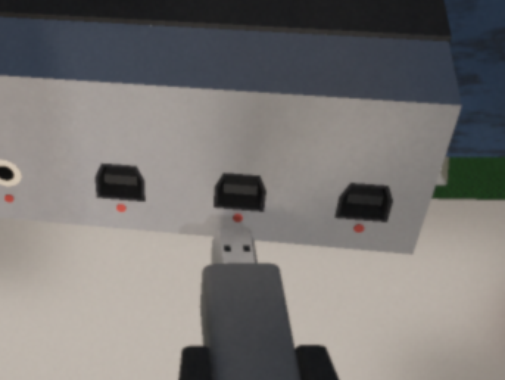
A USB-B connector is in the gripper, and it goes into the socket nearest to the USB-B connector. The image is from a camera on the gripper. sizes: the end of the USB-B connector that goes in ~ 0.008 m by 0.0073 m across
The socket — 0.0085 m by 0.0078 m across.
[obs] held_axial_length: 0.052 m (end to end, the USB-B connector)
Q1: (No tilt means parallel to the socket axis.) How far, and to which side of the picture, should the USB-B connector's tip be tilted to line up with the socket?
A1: 9° to the right

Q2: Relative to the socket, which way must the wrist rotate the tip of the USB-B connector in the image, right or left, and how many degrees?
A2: Right, 9 degrees

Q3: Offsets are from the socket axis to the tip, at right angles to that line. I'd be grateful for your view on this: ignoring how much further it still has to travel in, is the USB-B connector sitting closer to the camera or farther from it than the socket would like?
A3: farther

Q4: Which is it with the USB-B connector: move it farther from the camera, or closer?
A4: Move it closer to the camera, 6.0 mm.

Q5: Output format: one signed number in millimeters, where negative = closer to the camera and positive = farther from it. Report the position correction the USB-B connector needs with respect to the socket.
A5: -6.0

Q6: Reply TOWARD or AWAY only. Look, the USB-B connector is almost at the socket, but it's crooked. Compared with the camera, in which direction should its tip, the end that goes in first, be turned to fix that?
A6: TOWARD
